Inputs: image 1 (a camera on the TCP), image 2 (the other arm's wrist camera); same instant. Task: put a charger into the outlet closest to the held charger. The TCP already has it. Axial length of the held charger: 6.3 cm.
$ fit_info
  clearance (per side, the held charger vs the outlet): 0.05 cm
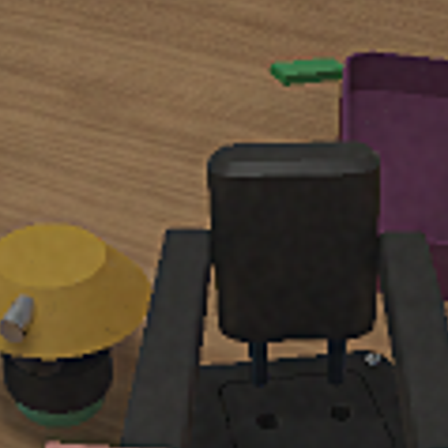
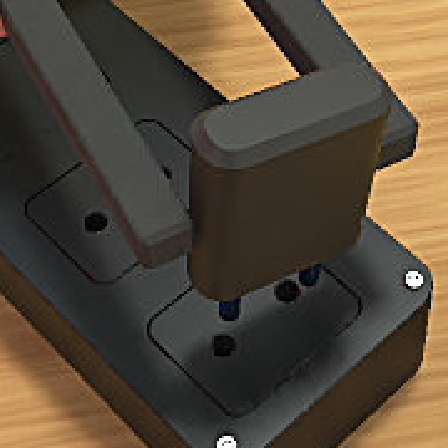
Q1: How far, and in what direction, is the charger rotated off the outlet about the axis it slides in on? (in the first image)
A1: 14 degrees clockwise
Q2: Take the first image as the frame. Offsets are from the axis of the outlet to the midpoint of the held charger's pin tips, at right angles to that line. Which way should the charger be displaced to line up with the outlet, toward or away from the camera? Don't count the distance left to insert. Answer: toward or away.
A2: toward
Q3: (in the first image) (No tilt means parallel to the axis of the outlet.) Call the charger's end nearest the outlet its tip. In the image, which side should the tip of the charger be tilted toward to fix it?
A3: Left
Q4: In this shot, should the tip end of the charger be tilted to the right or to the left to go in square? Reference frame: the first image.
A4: It should be tilted to the left.
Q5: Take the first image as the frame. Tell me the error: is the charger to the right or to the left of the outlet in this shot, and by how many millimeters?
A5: To the left, 3 millimeters
